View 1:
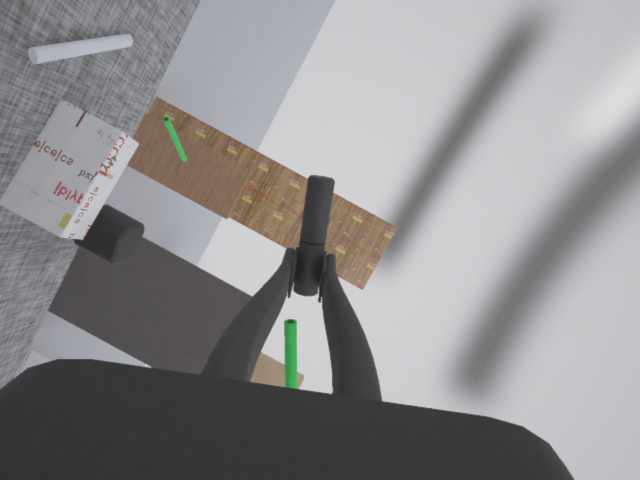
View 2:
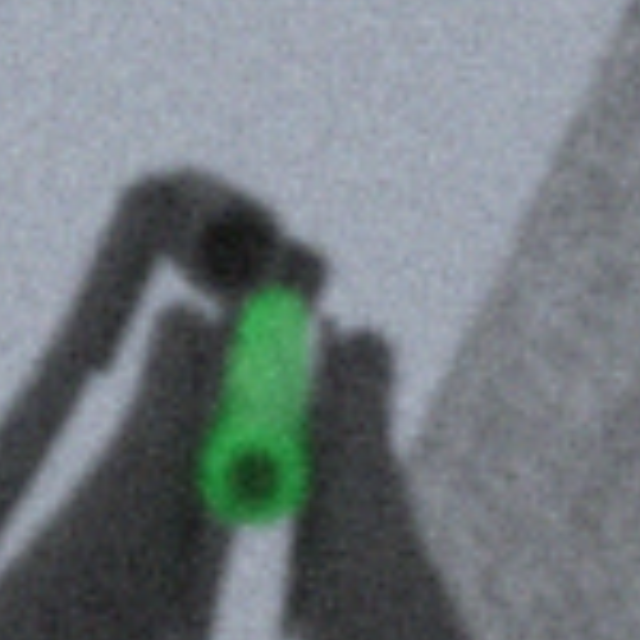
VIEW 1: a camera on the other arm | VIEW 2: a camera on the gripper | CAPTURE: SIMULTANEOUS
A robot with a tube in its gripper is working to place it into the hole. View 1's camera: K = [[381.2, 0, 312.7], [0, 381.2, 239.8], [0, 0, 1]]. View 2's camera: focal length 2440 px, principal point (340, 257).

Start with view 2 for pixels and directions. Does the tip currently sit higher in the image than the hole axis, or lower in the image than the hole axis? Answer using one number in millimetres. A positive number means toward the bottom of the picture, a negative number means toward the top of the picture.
6.0

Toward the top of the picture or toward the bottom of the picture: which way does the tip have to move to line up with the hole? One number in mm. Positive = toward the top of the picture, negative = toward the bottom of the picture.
6.0

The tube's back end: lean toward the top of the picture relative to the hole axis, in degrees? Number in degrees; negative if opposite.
1.0

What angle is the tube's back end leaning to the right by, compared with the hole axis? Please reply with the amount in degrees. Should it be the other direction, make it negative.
-8.2

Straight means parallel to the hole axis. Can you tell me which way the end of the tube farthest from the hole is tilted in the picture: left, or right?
Left
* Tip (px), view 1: (290, 321)
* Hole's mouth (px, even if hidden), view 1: (305, 291)
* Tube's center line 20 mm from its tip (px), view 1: (290, 359)
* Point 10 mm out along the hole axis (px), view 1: (302, 310)
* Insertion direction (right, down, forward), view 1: [0.14, -0.95, -0.27]
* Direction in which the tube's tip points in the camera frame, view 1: [0.00, -0.97, -0.23]
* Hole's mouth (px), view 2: (234, 250)
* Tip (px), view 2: (276, 322)
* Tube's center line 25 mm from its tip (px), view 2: (272, 350)
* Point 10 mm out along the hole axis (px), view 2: (244, 259)
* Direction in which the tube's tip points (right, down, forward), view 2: [-0.01, -0.08, 1.00]
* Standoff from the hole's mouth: 14.6 mm
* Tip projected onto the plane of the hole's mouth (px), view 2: (258, 306)
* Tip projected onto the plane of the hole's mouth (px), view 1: (294, 293)

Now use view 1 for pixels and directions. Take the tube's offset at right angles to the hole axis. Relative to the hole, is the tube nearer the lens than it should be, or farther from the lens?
Nearer

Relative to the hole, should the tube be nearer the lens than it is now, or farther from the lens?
Farther

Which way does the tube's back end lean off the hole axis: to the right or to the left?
Right
